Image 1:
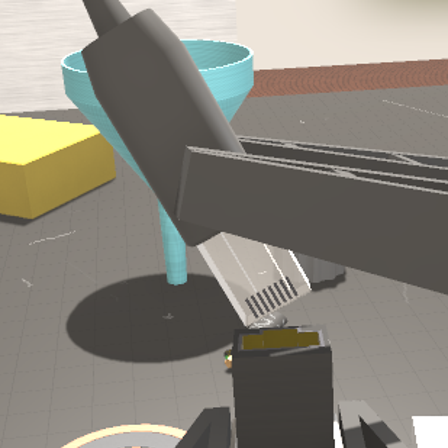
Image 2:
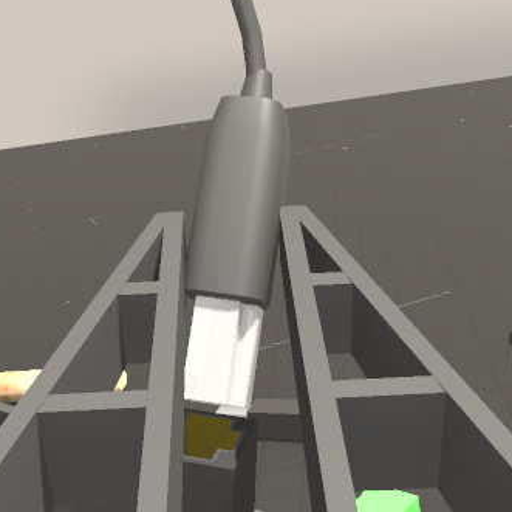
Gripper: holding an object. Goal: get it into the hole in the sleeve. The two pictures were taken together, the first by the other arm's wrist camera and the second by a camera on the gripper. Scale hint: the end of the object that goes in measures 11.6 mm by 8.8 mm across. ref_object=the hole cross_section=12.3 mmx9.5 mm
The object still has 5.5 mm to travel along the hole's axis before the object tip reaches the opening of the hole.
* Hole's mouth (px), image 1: (280, 340)
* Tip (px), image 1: (278, 304)
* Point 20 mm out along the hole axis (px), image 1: (274, 213)
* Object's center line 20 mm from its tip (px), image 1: (212, 192)
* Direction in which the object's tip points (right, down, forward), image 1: [0.50, 0.82, 0.29]
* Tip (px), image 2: (211, 403)
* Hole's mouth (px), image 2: (199, 435)
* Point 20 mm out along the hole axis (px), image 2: (202, 309)
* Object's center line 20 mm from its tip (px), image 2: (230, 269)
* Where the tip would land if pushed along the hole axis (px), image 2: (210, 437)
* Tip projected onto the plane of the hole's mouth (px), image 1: (279, 337)
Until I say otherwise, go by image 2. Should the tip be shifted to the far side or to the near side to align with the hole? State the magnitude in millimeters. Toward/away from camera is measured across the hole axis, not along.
0.3 mm to the far side
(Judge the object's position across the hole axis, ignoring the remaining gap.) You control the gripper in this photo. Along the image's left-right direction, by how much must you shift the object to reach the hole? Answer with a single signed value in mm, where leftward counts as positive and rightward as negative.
+1.6 mm
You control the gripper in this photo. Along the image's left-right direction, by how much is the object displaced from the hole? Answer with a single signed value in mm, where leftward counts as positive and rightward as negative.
-1.6 mm
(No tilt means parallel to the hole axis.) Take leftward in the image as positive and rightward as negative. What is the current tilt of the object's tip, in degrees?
7°
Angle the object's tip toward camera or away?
away
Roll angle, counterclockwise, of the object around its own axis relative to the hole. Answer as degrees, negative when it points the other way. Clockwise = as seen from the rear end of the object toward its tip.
+1
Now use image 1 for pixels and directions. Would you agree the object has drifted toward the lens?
No
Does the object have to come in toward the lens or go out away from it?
in
